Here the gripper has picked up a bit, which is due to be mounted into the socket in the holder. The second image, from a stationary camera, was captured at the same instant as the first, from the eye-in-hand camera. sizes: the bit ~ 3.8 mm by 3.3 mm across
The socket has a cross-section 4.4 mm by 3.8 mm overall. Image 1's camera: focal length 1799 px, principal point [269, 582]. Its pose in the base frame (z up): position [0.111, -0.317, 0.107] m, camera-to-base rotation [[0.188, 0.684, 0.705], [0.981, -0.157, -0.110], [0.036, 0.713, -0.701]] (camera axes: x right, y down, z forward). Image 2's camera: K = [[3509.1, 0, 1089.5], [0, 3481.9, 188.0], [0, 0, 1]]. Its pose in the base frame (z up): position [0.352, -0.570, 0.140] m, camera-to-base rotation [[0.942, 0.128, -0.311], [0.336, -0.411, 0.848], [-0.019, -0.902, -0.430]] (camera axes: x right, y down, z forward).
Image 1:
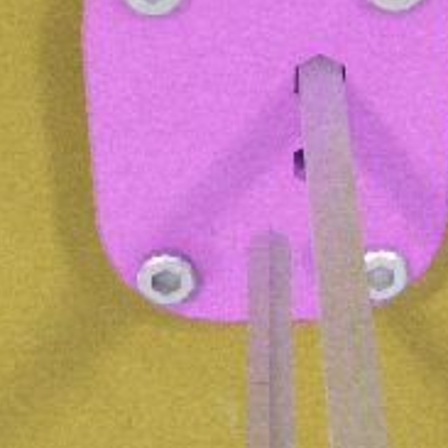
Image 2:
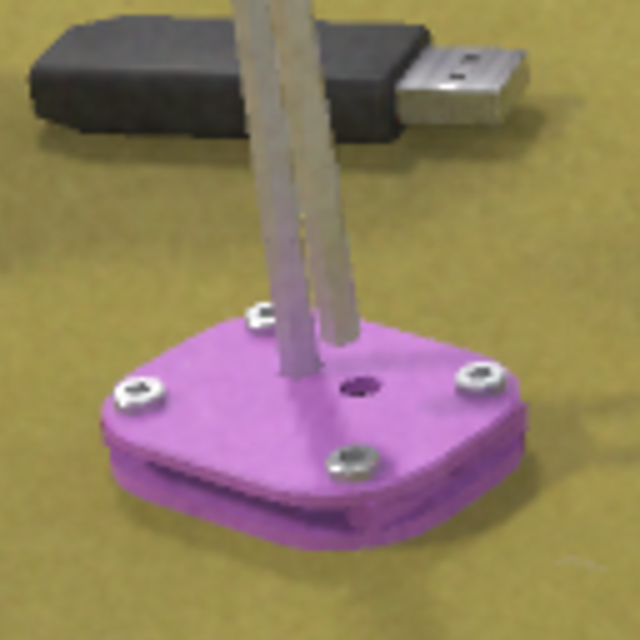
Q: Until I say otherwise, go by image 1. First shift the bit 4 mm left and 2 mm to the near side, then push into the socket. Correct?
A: Not yet. That move goes the wrong way. Tilt the bit's rear end 2° right, pivoting on its tip. Shift the bit 4 mm right and 2 mm to the near side. Then guide it straight in.
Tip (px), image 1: [269, 246]
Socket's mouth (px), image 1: [317, 164]
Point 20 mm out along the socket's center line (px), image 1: [332, 318]
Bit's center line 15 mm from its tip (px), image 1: [269, 369]
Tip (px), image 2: [341, 338]
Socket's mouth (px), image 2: [361, 386]
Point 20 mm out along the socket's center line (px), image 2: [337, 194]
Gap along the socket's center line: 8 mm
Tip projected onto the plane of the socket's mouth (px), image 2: [351, 411]
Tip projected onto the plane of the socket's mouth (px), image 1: [265, 191]
